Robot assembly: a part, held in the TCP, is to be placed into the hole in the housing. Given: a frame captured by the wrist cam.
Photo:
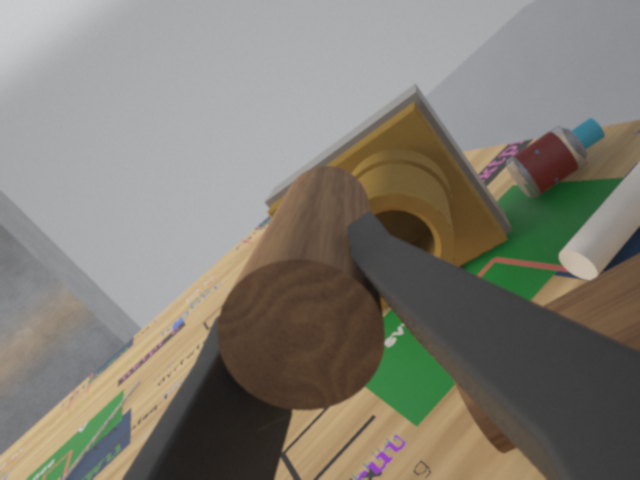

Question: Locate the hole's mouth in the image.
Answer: (394, 249)
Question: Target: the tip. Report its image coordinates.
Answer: (326, 207)
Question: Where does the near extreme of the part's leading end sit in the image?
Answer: (333, 166)
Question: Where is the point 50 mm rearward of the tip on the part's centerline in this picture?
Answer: (317, 253)
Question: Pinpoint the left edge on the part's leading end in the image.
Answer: (285, 200)
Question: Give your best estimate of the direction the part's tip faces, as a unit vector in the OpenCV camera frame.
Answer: [0.06, -0.30, 0.95]
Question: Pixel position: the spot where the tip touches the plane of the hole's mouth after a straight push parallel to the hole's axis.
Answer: (328, 202)
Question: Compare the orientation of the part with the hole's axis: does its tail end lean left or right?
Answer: right
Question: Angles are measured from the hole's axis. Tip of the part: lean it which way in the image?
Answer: Right
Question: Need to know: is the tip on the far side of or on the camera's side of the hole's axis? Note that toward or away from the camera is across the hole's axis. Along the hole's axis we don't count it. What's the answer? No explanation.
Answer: camera's side
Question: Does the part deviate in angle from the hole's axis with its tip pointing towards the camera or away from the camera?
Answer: away
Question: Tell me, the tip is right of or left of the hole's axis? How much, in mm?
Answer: left, 27.3 mm
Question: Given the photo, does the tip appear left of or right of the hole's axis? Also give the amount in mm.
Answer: left, 27.3 mm
